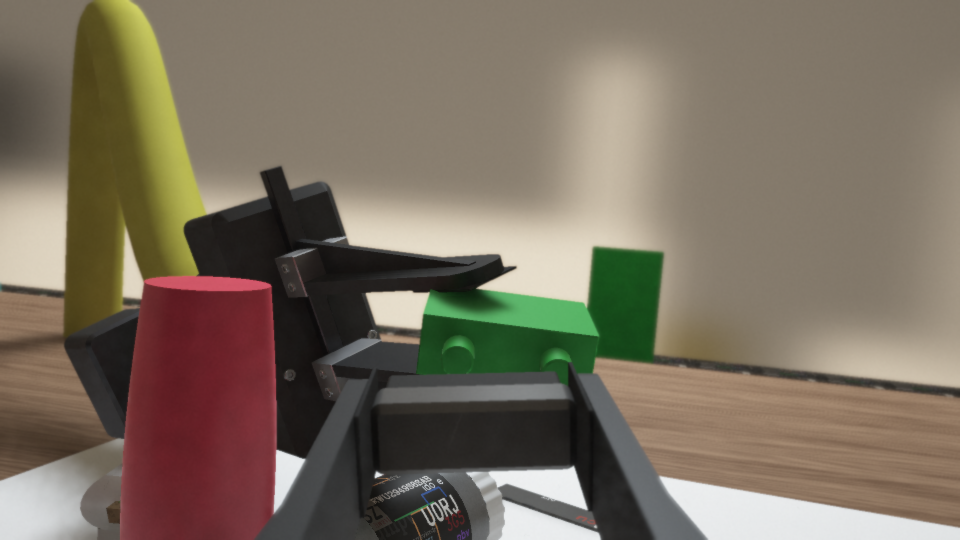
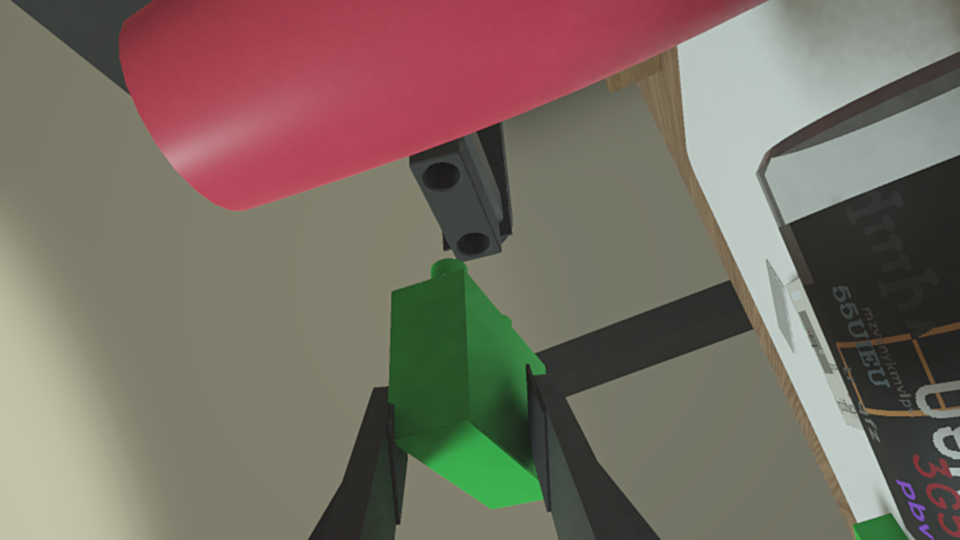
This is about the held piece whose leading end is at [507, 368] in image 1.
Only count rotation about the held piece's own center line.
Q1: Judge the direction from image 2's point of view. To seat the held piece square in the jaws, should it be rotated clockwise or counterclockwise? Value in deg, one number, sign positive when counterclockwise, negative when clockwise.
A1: -23.7
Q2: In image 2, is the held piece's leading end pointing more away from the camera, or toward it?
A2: away
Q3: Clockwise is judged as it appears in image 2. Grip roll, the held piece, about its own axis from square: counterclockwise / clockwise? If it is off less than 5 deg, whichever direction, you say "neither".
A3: counterclockwise
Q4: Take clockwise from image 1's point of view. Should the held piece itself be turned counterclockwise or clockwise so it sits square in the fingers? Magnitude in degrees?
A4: counterclockwise, 23.7 deg
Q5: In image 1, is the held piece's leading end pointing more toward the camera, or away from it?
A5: toward
